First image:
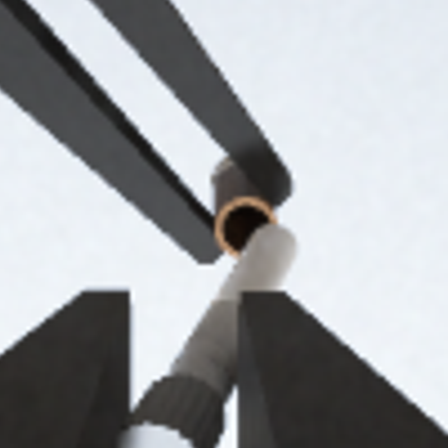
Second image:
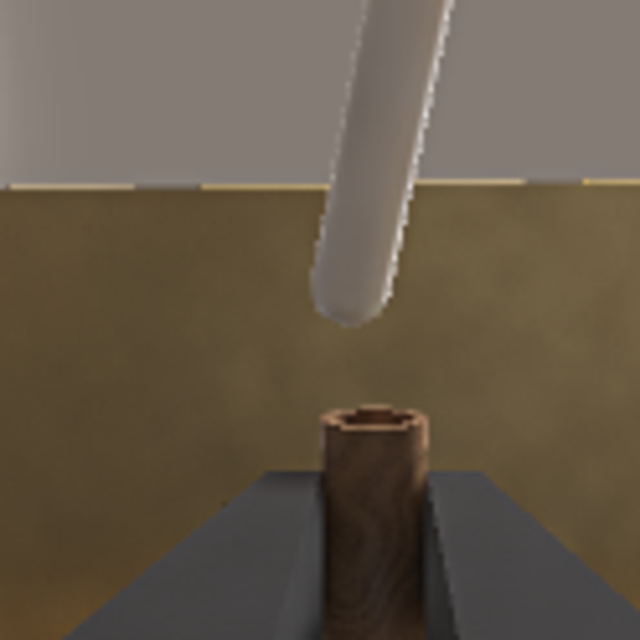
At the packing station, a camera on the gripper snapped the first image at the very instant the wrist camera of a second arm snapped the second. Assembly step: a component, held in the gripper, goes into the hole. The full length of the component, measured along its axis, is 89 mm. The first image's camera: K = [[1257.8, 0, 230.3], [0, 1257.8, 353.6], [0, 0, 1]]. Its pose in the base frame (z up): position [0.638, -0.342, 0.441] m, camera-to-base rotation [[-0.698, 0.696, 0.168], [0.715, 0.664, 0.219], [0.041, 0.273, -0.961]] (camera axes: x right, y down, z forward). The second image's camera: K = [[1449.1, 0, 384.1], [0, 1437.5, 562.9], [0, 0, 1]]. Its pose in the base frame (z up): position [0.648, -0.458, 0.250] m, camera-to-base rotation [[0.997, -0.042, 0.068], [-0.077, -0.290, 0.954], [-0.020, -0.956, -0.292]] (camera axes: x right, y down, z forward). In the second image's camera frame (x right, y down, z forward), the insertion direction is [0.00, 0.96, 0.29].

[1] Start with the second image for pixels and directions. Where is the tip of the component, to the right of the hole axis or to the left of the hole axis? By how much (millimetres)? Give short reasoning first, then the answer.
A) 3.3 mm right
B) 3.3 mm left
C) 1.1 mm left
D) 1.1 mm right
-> Leading end at (342, 322), hole at (374, 417)
Gap along the axis ≈ 9.8 mm
Pushed straight in, it lands at (343, 411)
Its miss has a component of 30.4 px to the left
Scale that way ≈ 9.23 px/mm
Offset = 30.4 / 9.23 = 3.3 mm
Answer: B

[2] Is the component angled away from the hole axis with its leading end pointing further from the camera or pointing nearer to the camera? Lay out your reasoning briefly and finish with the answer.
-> If it were straight, the component would be seen about 83° from end-on
It's seen about 78° from end-on
Its rear end leans 83 - 78 = 5° nearer to the camera, so its leading end points further from the camera
Answer: Further

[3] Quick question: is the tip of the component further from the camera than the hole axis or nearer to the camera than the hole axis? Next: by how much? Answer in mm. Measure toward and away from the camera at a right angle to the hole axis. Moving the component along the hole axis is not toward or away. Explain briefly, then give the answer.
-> Leading end at (342, 322), hole at (374, 417)
Gap along the axis ≈ 9.8 mm
Pushed straight in, it lands at (343, 411)
Its miss has a component of 6.2 px further from the camera
Scale that way ≈ 1.76 px/mm
Offset = 6.2 / 1.76 = 3.5 mm
Answer: Further, 3.5 mm
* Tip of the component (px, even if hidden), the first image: (277, 242)
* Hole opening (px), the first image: (246, 229)
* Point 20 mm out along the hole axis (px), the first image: (251, 252)
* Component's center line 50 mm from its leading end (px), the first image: (222, 343)
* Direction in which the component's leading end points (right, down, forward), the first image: [0.18, -0.35, 0.92]
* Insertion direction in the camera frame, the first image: [-0.03, -0.29, 0.96]
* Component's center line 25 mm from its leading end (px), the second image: (391, 85)
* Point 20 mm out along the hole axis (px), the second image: (373, 228)
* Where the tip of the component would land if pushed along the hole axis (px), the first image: (273, 231)

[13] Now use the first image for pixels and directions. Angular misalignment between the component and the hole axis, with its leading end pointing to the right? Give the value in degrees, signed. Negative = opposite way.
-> 12

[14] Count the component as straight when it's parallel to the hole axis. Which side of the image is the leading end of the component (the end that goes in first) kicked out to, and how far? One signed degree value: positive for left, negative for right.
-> -12°
